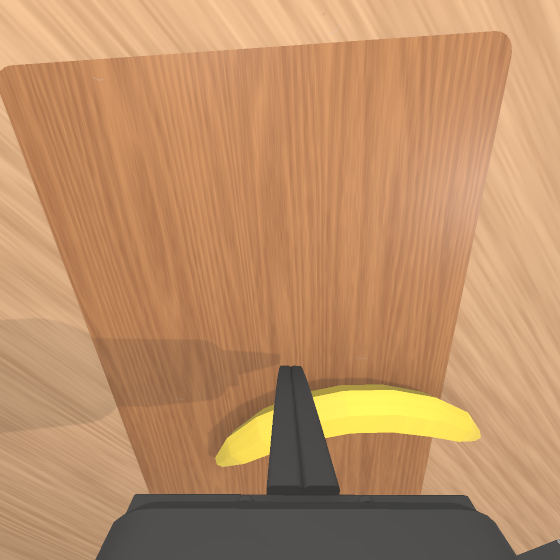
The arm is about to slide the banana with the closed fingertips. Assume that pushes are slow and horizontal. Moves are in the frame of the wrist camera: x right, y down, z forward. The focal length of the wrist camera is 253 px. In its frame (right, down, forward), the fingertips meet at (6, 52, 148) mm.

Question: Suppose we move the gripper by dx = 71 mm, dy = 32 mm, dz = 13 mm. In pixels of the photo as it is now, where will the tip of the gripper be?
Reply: (401, 412)

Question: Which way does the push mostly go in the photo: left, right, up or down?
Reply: right

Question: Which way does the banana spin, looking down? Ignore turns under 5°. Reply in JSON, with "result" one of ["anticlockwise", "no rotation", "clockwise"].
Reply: {"result": "clockwise"}

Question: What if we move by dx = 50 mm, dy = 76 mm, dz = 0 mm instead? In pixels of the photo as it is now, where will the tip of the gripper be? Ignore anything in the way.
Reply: (375, 499)

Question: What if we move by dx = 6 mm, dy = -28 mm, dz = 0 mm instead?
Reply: (300, 321)

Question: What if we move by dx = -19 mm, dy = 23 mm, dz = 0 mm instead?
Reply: (257, 409)
